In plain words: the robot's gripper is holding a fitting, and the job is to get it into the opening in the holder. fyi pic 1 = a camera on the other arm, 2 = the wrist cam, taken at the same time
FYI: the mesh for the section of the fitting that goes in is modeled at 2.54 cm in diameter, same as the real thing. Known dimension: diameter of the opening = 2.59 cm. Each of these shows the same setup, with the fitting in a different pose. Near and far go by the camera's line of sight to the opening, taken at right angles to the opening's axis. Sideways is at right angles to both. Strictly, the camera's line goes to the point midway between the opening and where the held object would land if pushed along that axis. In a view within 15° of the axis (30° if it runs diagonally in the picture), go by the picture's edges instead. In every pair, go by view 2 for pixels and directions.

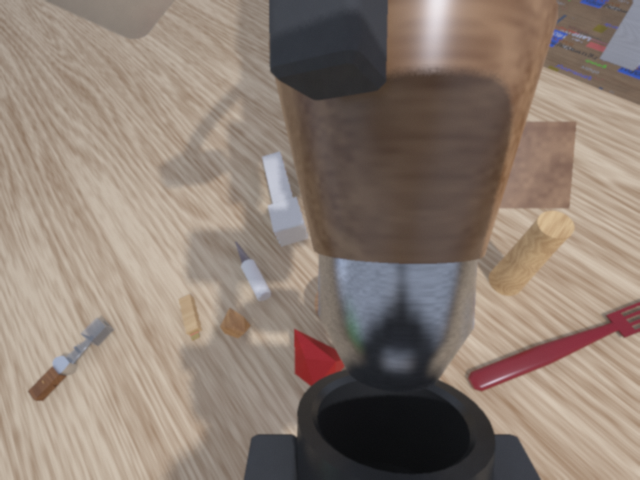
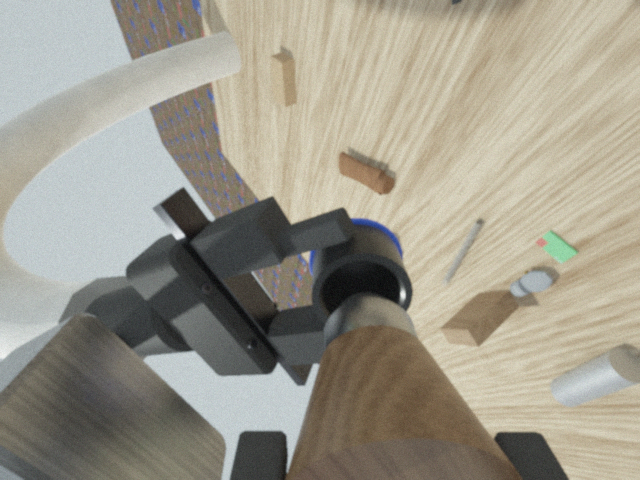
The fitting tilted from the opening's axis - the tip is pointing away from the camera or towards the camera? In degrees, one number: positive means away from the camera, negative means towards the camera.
0
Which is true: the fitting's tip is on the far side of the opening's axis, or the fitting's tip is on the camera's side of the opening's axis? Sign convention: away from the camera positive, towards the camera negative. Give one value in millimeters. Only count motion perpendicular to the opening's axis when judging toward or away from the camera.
0.0
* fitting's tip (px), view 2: (364, 313)

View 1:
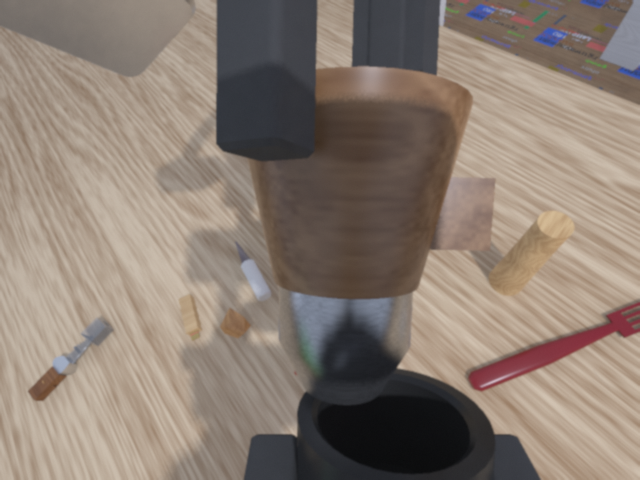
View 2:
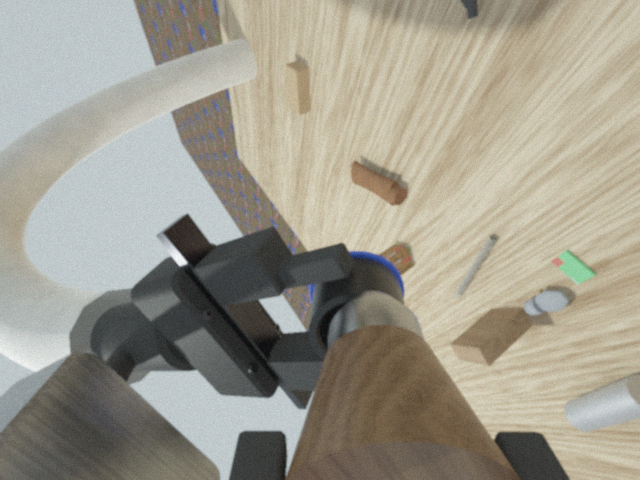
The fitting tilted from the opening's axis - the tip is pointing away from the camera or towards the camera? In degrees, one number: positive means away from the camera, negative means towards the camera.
-1
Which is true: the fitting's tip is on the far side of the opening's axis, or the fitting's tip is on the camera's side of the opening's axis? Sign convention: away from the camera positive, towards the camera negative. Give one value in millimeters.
-10.1
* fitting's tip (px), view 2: (371, 312)

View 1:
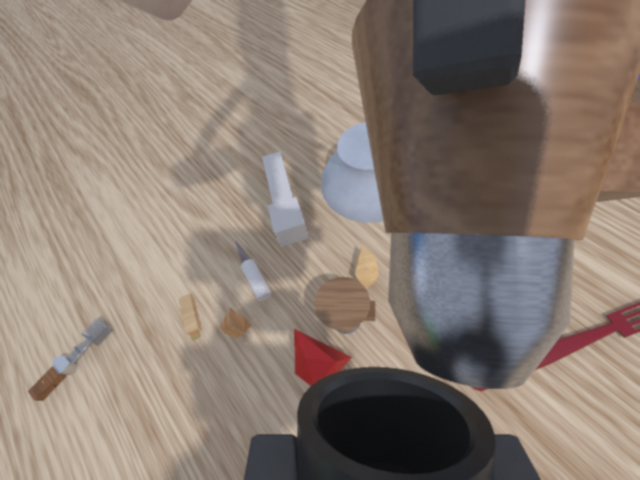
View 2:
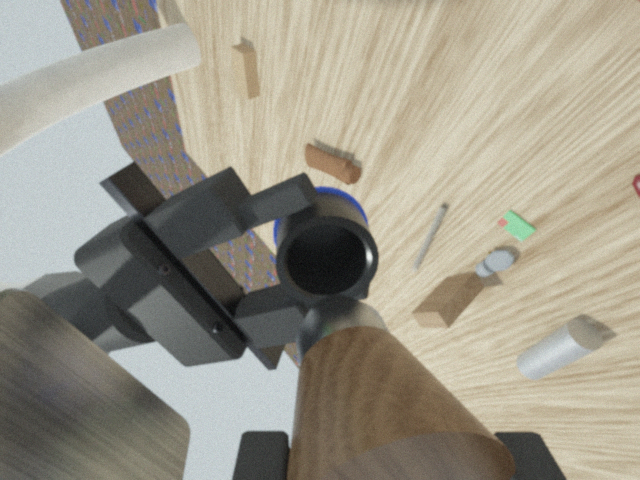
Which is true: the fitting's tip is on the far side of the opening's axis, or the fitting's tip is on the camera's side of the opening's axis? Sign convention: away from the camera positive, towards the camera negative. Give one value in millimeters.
11.8
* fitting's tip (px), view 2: (333, 316)

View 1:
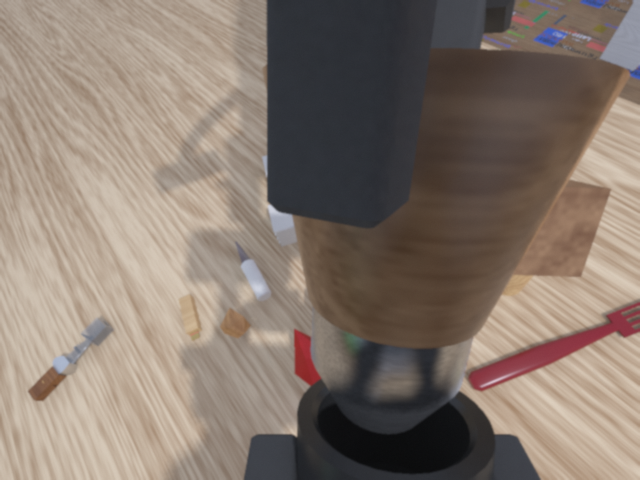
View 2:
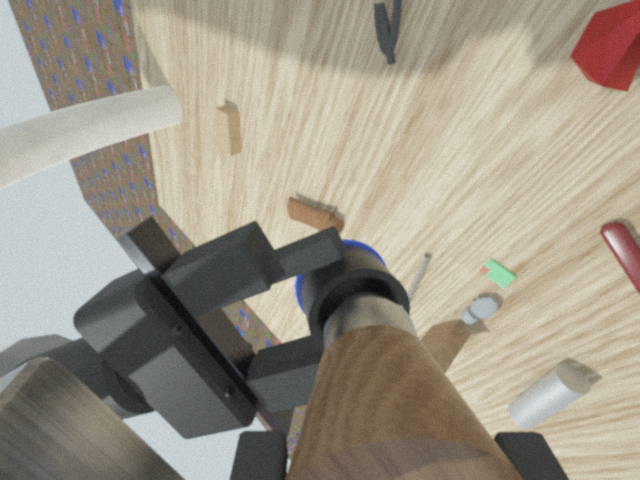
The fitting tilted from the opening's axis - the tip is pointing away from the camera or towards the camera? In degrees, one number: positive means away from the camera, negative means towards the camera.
-3
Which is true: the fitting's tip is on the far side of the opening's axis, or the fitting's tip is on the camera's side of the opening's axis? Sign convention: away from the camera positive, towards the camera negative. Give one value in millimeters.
-1.8
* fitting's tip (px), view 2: (364, 313)

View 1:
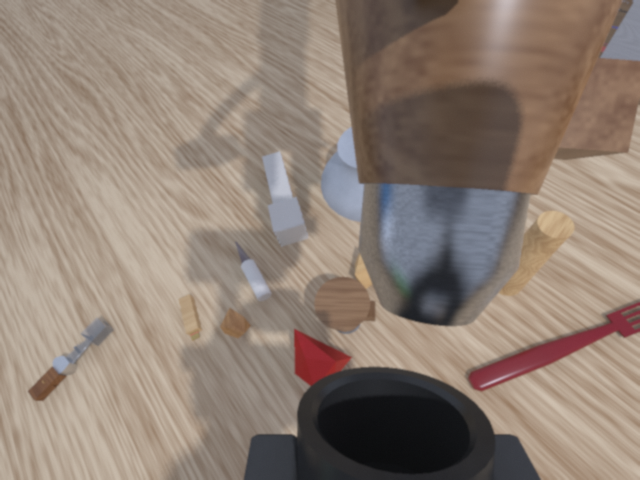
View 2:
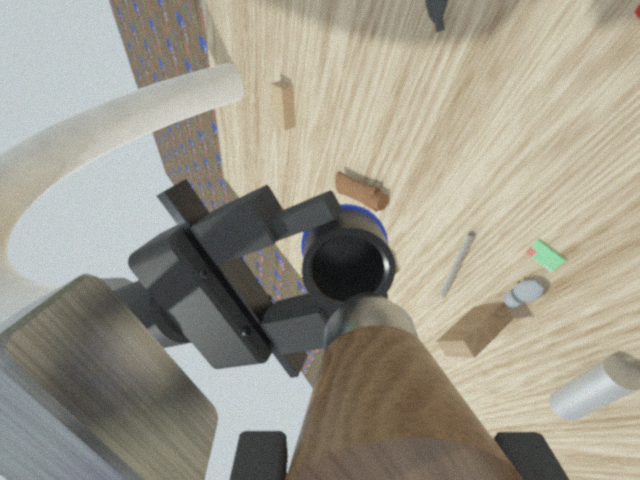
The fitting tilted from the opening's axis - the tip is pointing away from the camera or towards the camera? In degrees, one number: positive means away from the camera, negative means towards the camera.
-5
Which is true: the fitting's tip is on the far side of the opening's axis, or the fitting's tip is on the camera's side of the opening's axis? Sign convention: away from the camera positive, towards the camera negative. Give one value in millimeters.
5.5
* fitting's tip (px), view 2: (365, 314)
